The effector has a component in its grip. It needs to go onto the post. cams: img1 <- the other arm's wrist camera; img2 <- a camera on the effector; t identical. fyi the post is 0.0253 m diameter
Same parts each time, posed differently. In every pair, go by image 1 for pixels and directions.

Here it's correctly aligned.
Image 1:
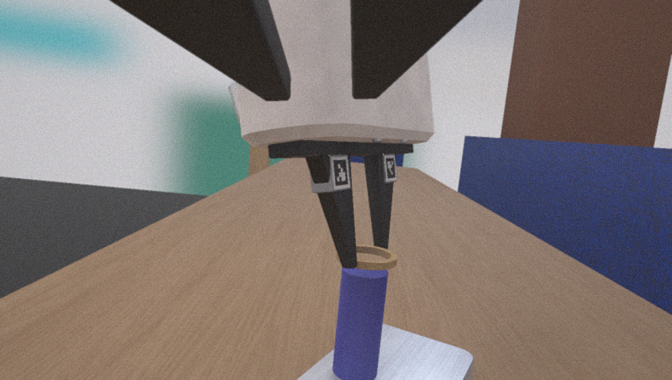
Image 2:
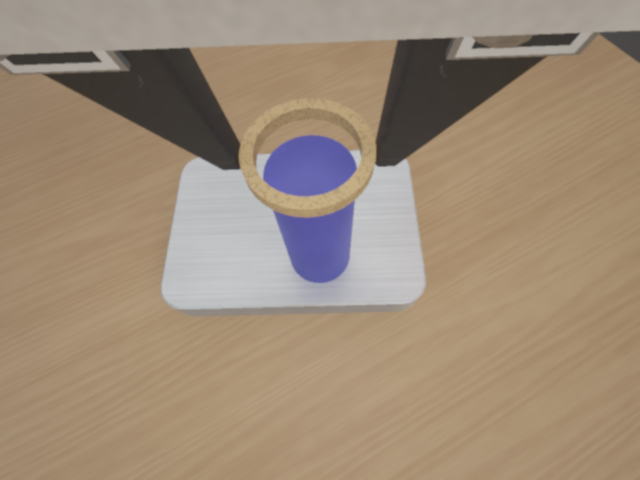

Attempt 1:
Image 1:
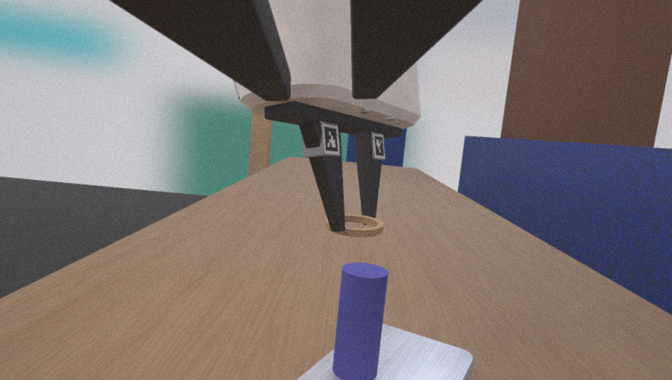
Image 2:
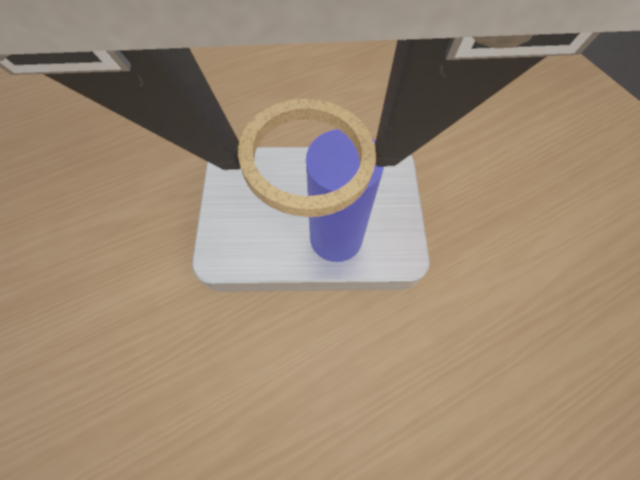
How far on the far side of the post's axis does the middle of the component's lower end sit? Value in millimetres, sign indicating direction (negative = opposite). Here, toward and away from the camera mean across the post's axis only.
+16
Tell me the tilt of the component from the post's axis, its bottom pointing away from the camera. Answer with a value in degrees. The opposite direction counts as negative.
+3
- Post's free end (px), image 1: [365, 269]
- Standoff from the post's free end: 19 mm

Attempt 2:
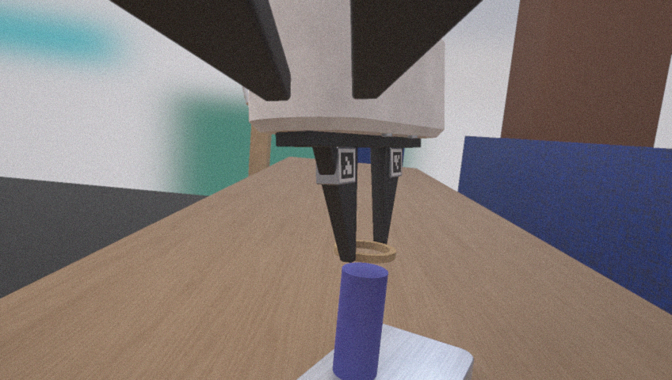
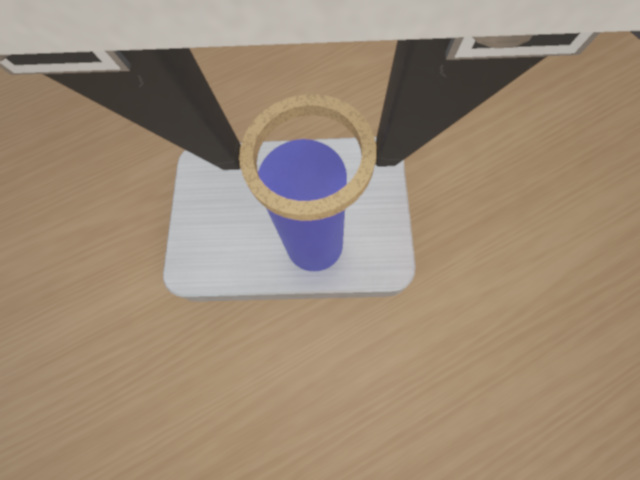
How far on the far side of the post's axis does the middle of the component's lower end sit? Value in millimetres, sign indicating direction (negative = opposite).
-2
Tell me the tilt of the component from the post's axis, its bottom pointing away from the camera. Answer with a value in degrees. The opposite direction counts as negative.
-2
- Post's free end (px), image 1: [365, 269]
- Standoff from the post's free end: 9 mm
